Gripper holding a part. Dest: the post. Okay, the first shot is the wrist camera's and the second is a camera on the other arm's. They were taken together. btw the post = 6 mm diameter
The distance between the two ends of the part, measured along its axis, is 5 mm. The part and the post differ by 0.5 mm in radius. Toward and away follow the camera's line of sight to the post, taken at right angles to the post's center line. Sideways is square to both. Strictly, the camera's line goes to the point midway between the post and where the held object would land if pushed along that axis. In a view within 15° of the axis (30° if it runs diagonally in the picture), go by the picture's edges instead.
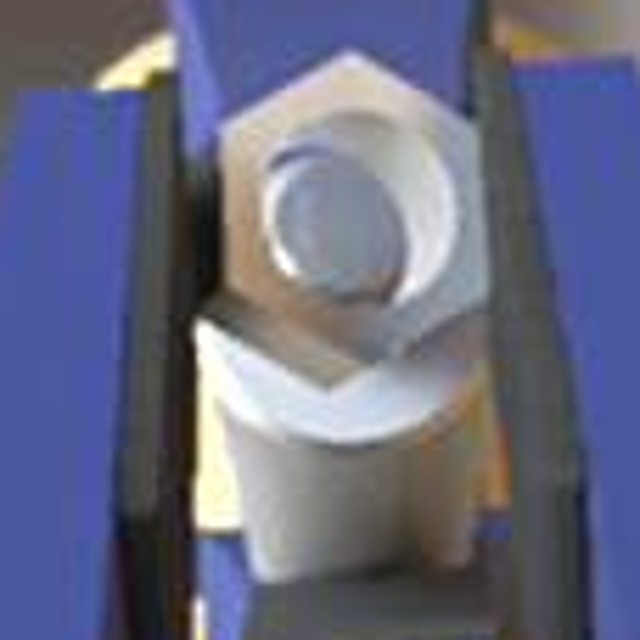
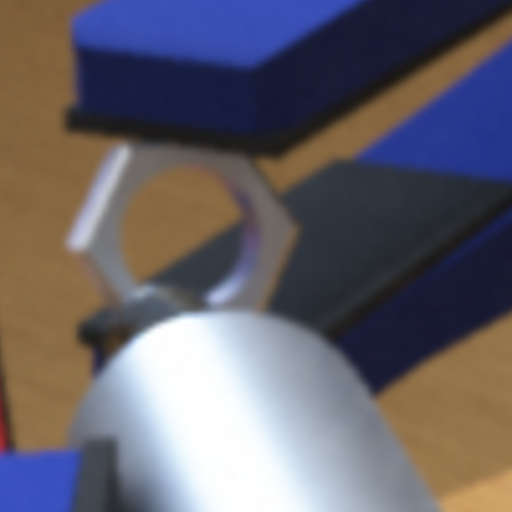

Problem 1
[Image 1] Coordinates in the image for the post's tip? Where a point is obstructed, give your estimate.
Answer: [345, 222]
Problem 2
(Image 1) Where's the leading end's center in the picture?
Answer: [316, 241]
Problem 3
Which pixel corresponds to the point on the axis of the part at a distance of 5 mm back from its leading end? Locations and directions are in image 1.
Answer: [359, 207]
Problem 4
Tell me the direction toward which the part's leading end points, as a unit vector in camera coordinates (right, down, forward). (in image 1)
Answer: [-0.36, 0.32, 0.88]
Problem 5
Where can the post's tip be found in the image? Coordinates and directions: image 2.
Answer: [163, 343]
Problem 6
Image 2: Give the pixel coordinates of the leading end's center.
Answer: [190, 237]
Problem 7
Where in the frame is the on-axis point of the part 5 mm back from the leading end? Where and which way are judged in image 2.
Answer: [176, 235]
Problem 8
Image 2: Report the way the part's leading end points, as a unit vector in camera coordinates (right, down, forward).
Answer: [0.24, 0.02, -0.97]
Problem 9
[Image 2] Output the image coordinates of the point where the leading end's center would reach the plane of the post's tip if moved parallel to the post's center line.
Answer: [233, 312]
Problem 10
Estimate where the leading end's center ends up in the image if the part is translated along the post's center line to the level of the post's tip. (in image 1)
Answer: [321, 307]
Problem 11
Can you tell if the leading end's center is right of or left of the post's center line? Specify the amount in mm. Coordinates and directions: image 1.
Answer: 0.8 mm left
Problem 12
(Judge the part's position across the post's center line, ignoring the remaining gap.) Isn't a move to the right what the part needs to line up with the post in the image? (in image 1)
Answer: Yes
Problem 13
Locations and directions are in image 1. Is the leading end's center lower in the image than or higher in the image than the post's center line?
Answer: Lower
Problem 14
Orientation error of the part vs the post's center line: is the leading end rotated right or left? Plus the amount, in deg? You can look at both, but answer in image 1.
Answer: 18° left
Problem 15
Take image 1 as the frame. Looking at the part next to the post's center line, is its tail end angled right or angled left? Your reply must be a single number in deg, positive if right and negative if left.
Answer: 18
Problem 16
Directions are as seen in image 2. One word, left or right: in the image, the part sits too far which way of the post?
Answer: right
